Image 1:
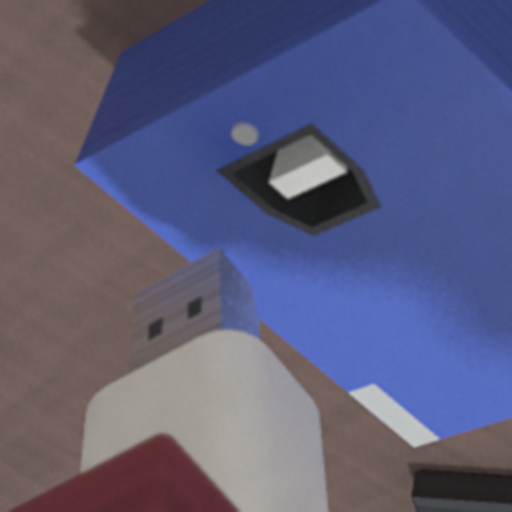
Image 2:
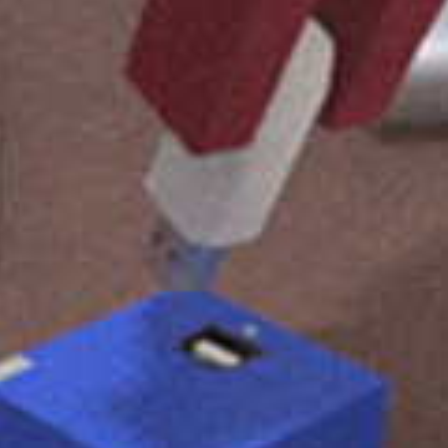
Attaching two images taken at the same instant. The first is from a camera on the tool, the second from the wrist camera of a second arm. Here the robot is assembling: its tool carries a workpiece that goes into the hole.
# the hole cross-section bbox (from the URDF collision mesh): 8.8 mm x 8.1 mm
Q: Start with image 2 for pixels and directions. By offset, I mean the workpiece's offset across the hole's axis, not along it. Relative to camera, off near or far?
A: Far
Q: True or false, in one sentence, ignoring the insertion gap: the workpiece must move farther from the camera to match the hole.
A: False, it must not move farther from the camera.
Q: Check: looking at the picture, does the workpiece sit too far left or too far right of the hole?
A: Too far left
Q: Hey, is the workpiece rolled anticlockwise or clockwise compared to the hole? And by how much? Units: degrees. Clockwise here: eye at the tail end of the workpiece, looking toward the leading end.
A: 10° clockwise
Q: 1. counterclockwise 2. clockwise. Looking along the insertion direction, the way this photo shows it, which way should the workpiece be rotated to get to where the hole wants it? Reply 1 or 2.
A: 1
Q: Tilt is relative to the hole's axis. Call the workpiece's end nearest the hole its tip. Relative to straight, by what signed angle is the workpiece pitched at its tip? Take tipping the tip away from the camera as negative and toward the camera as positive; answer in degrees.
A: -13°
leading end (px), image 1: (202, 299)
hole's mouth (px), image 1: (305, 184)
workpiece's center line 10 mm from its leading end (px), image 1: (202, 392)
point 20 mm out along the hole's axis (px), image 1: (248, 406)
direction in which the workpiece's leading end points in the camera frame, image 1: [0.00, -0.42, 0.91]
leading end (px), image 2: (172, 272)
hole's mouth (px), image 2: (217, 348)
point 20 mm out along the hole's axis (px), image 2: (228, 215)
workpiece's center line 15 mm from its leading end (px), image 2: (208, 192)
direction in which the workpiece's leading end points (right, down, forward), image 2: [-0.26, 0.78, 0.56]
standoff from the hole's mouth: 7.9 mm
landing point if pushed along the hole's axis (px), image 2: (168, 323)
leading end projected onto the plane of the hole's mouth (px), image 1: (226, 220)
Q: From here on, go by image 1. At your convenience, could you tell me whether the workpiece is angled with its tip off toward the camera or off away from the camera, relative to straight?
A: Away
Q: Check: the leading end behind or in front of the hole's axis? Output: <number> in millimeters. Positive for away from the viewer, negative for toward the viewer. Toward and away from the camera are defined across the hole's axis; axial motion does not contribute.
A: 7.2
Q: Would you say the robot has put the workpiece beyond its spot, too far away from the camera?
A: Yes
